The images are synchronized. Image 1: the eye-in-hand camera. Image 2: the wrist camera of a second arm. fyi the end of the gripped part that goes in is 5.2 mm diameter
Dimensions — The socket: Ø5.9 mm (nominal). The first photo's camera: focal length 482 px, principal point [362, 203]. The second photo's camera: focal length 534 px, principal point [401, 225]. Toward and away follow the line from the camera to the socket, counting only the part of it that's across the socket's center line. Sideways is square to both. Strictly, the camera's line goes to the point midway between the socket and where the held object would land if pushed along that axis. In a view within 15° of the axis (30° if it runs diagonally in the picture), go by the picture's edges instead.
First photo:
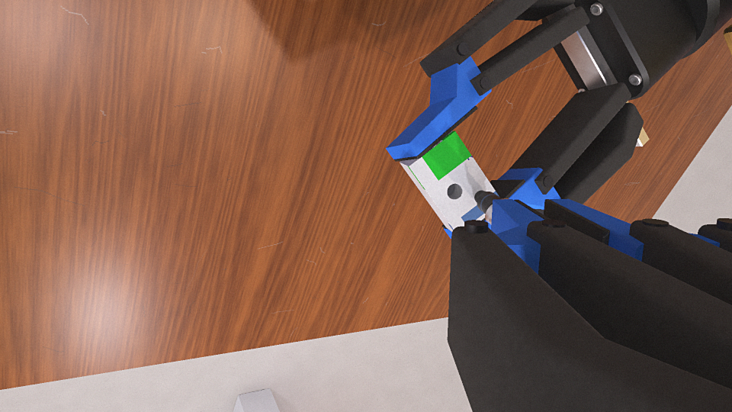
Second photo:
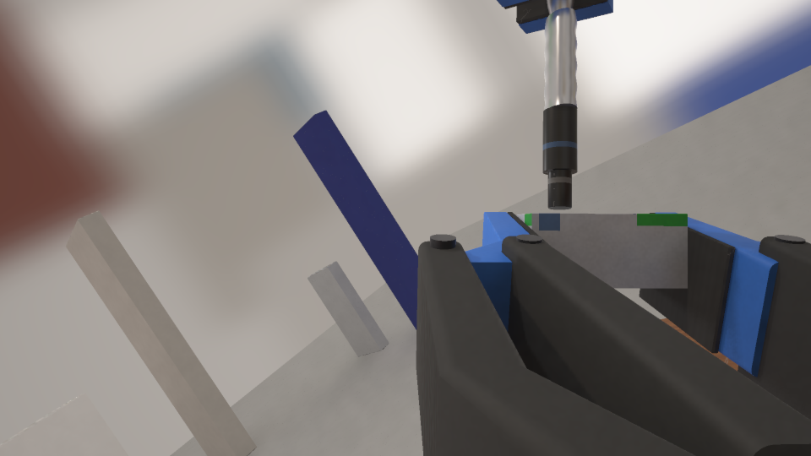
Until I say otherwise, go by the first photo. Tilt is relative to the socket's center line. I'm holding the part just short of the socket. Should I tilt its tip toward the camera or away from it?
Toward the camera.
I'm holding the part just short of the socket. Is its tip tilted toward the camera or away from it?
Away from the camera.
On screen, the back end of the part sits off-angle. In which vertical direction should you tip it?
Up
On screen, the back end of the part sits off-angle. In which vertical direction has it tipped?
Down
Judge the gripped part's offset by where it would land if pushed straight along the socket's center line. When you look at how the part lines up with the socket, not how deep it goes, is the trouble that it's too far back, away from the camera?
Yes
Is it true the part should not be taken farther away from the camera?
Yes
